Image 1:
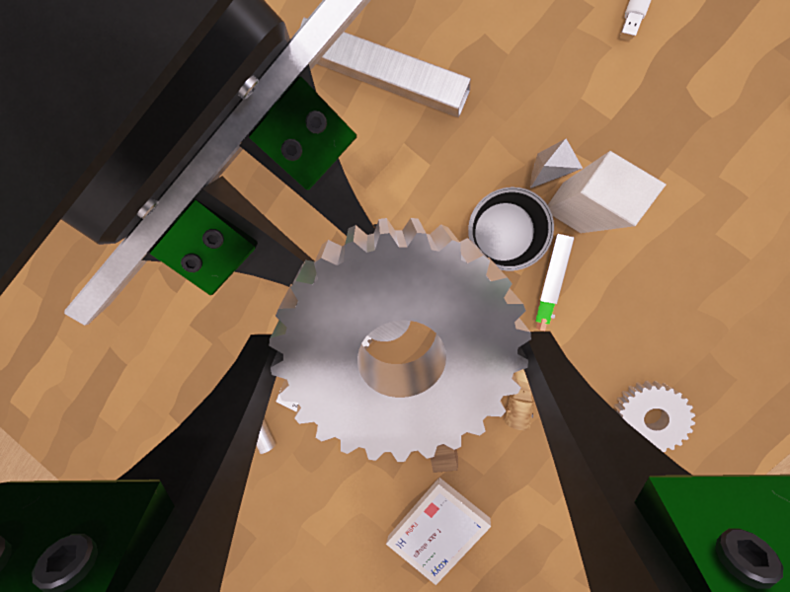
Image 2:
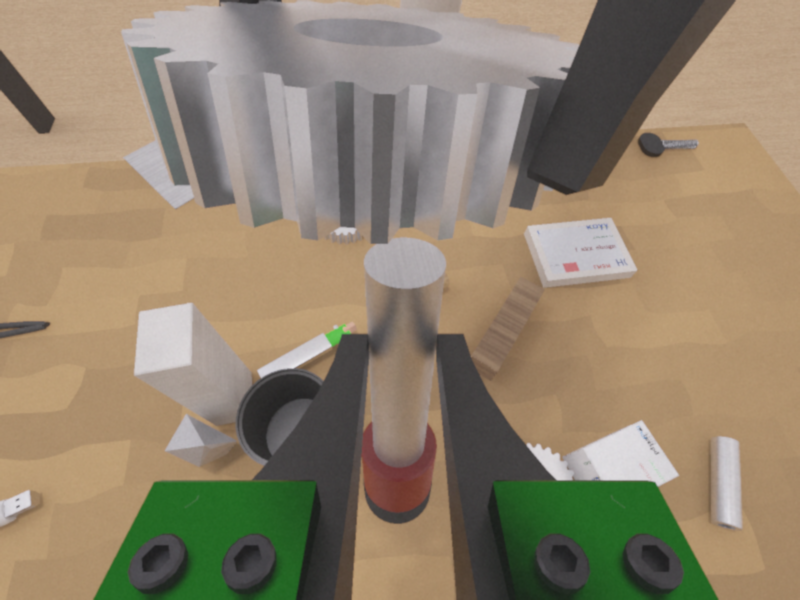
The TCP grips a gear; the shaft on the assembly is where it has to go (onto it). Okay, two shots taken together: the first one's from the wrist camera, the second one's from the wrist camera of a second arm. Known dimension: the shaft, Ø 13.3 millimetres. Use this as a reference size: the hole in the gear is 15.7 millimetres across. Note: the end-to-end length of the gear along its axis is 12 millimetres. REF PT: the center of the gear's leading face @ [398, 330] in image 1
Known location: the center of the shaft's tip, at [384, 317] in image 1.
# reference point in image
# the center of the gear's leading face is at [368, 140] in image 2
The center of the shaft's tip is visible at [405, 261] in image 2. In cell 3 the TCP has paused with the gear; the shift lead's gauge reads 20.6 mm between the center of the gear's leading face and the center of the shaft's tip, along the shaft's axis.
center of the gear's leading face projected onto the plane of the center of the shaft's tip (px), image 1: [392, 297]
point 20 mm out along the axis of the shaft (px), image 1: [388, 353]

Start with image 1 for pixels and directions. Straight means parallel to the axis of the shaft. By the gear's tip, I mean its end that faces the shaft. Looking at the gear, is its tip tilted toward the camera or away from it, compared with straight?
toward

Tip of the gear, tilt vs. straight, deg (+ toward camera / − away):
3°
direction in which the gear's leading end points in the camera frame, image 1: [-0.05, -0.37, 0.93]
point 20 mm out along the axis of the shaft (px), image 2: [409, 138]
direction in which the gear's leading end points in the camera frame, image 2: [-0.06, 0.75, 0.66]
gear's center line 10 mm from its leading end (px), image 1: [401, 355]

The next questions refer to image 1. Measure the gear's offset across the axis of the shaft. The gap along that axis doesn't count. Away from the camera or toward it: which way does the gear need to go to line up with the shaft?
away
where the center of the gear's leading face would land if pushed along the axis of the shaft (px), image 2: [372, 270]
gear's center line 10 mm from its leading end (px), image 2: [369, 47]

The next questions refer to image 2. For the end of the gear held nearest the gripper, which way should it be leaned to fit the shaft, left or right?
left

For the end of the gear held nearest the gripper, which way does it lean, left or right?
right
